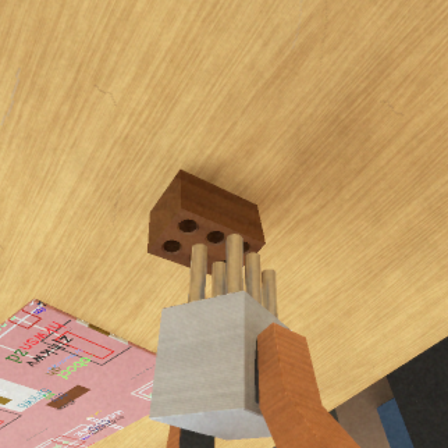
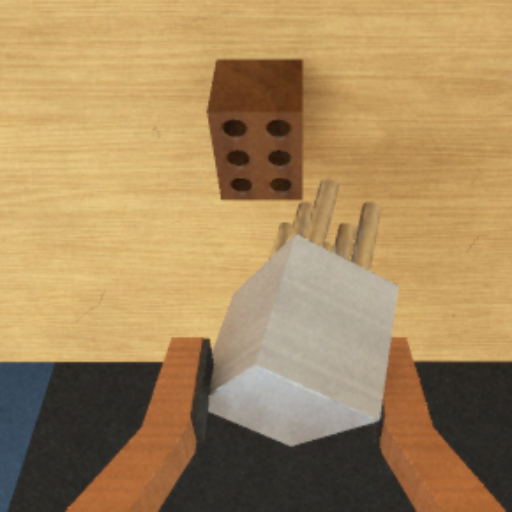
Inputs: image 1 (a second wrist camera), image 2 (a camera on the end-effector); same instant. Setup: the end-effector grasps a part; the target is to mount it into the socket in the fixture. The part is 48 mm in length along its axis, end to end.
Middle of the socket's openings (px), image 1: (207, 248)
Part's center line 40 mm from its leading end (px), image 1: (234, 393)
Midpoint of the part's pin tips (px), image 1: (235, 260)
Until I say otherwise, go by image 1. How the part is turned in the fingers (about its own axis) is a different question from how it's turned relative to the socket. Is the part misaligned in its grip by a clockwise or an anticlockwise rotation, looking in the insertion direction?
Clockwise
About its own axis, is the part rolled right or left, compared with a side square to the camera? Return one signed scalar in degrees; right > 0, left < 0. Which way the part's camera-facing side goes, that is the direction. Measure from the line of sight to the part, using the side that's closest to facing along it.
-29
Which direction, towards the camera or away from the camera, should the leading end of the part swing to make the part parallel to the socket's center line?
Away
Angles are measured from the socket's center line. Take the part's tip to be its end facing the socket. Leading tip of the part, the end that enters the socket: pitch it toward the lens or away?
Away
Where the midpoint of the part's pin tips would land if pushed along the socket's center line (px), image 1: (229, 213)
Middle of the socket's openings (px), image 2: (258, 160)
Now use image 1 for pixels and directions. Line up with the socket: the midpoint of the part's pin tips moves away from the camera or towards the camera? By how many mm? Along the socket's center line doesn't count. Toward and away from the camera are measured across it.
Away, 16.8 mm
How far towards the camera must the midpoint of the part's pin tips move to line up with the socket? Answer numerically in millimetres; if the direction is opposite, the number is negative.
-16.8
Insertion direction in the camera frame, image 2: [0.00, -0.71, 0.71]
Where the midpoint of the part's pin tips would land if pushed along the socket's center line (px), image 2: (324, 153)
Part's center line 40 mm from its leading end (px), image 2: (286, 372)
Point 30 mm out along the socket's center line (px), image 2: (252, 247)
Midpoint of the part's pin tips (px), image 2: (327, 218)
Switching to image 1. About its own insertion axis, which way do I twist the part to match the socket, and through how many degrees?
Counterclockwise, through 27 degrees.
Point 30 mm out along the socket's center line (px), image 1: (212, 313)
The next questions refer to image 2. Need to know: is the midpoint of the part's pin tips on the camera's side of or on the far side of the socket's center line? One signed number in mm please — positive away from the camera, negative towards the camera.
-3.1
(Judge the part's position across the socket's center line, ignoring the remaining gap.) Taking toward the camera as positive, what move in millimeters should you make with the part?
-3.1 mm
